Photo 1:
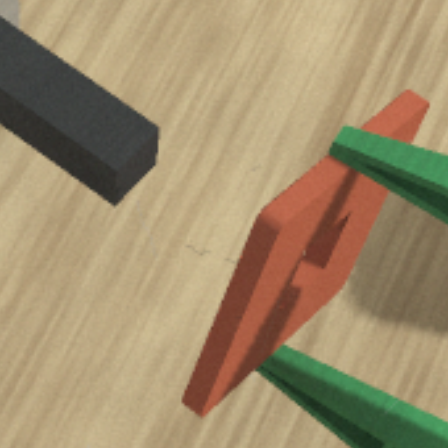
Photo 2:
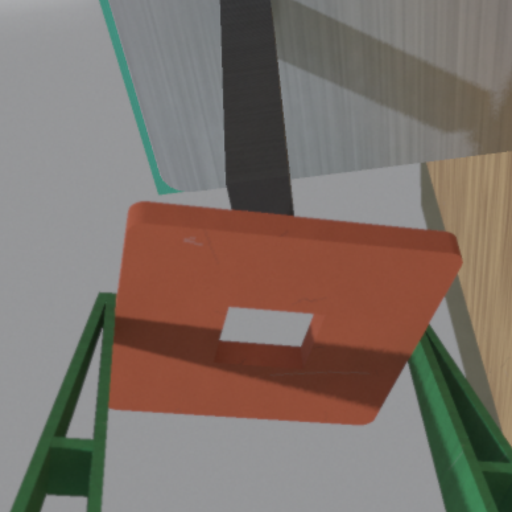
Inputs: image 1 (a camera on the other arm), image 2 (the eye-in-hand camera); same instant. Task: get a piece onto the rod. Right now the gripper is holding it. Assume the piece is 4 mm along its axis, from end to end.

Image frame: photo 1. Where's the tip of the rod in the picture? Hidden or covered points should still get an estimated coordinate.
(137, 167)

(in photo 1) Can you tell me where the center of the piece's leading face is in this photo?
(294, 246)

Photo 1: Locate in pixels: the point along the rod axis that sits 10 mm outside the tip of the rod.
(183, 200)

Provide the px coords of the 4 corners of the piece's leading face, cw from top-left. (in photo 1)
(257, 211), (412, 83), (324, 274), (177, 407)

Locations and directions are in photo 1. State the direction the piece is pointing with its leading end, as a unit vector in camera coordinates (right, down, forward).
[-0.77, -0.57, 0.28]

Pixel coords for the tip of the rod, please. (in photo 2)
(261, 201)

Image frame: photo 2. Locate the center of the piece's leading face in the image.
(266, 316)

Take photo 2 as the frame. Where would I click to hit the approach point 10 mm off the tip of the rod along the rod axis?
(263, 242)

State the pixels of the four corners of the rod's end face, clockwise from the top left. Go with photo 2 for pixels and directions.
(225, 183), (288, 175), (294, 218), (235, 226)

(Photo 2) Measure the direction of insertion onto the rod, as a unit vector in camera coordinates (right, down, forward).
[-0.04, -0.71, 0.70]

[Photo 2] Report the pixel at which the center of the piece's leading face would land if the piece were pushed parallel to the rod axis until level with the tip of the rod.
(257, 182)

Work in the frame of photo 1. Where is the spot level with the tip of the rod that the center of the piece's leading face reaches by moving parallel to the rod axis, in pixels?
(155, 148)

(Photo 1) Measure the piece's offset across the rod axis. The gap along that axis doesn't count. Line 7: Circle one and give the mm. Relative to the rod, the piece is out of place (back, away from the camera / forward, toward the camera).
Back, away from the camera, 2.3 mm

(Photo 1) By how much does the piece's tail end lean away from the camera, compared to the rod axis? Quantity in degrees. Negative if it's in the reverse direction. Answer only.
0

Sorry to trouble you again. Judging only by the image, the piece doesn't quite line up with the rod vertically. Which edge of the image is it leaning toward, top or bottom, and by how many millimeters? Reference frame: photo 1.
Top, 4.4 mm

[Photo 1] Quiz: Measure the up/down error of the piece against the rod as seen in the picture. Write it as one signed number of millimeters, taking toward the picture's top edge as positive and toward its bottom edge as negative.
+4.4 mm

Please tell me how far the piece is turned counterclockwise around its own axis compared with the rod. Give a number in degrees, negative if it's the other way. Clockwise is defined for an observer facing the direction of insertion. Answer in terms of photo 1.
-19

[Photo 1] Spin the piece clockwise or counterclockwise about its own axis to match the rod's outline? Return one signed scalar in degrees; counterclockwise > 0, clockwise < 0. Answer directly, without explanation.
19

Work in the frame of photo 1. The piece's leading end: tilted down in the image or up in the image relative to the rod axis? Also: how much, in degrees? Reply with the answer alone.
0°
